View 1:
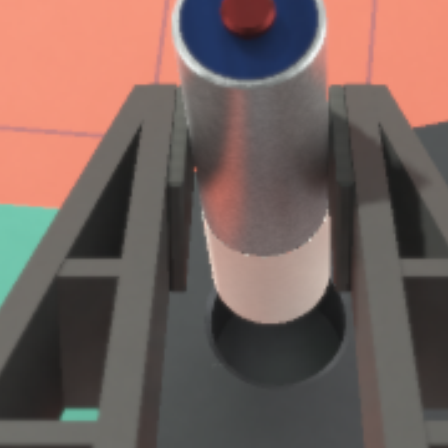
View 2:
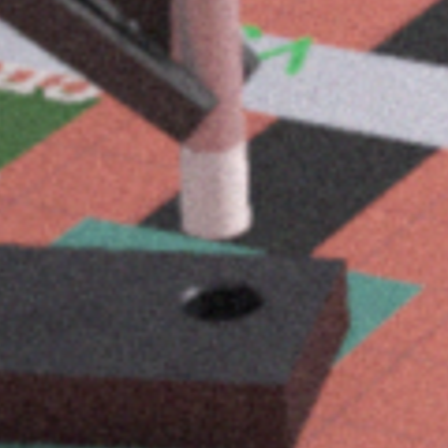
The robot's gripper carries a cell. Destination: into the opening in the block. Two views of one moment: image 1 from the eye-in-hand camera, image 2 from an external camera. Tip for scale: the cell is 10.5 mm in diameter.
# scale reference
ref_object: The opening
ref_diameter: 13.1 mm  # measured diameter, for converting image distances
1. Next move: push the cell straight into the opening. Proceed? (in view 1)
Yes. It's lined up and straight, so push it straight in.
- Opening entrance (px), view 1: [278, 318]
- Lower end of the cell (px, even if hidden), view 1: [271, 270]
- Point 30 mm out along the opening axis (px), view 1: [277, 195]
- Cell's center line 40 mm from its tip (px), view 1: [251, 47]
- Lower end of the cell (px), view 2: [215, 226]
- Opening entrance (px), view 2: [222, 301]
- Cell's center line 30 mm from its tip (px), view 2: [207, 57]
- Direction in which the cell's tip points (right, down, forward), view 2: [-0.05, 0.89, 0.44]
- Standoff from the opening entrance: 14 mm
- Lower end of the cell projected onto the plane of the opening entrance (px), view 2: [222, 299]
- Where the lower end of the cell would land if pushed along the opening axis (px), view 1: [272, 320]
